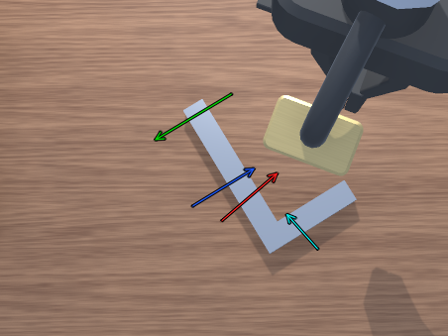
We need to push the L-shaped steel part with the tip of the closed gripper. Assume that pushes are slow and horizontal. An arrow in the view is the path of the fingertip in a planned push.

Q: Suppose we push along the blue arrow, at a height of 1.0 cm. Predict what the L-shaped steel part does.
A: It slides, and turns clockwise by about 25° (seen from above).
